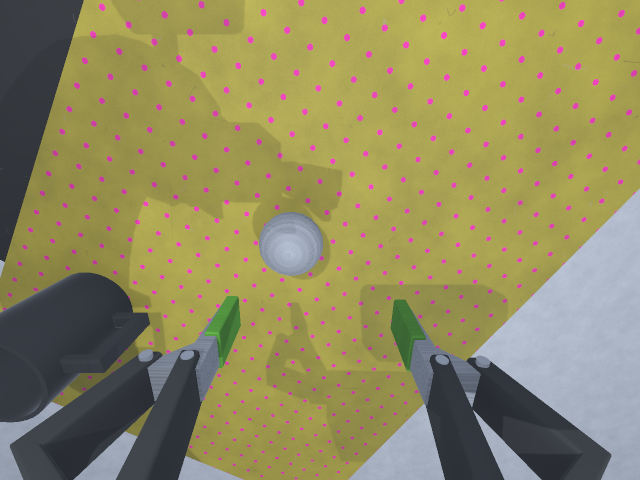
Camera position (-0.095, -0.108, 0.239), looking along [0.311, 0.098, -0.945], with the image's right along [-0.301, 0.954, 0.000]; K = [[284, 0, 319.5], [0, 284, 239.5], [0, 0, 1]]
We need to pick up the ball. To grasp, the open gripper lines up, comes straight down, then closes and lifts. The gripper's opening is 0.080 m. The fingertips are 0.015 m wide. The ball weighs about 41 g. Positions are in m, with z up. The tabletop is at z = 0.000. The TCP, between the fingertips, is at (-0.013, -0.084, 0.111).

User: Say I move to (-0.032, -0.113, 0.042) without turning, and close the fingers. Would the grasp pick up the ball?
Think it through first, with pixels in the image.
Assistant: Open fingertips: (232, 225) and (343, 228)
Their height above the table: 0.042 m
Way in: clear.
The fingers overlap it by 0.006 m from their tips.
They meet a corner or a slope.
That's too steep for friction to hold.
Answer: No.

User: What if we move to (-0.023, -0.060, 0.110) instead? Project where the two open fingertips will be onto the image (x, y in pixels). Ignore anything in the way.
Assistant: (289, 307) and (441, 310)

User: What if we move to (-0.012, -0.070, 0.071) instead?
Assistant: (277, 285) and (397, 287)

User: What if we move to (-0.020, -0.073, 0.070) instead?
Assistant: (276, 272) and (397, 275)

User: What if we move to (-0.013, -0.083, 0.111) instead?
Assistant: (242, 311) and (394, 314)

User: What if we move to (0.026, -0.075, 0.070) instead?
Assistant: (255, 328) and (369, 330)

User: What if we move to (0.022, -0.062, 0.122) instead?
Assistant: (261, 388) and (410, 391)

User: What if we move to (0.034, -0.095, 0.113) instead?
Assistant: (203, 378) and (344, 381)

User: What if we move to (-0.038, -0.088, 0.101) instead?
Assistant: (247, 261) and (398, 264)
